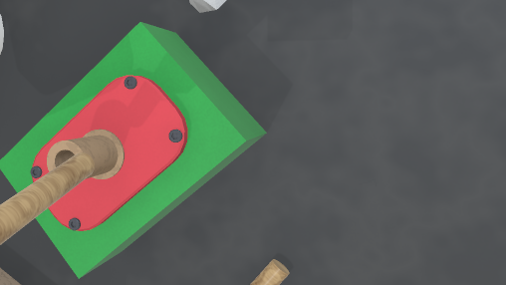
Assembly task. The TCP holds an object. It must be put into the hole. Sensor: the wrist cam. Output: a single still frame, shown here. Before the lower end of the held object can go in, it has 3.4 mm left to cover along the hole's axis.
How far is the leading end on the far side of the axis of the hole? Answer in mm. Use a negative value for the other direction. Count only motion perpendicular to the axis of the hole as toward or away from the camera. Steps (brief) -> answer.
Leading end at x=83, y=164, hole at x=65, y=162
Gap along the axis ≈ 3.4 mm
Pushed straight in, it lands at x=87, y=163
Its miss has a component of 21.1 px nearer to the camera
Scale that way ≈ 2.98 px/mm
Offset = 21.1 / 2.98 = 7.1 mm
So: -7.1
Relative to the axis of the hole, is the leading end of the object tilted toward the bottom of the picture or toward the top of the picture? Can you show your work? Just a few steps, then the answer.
Leading end at x=83, y=164
30 mm back along its center line: x=34, y=199
If it were straight, that would be at x=32, y=177
The difference has a component of 22.1 px toward the bottom of the picture
At about 4.04 px/mm, that's 22.1 / 4.04 = 5.5 mm
Its tail end leans asin(5.5 / 30) = 11° that way, so its leading end points toward the top of the picture
So: up
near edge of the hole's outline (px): x=76, y=159
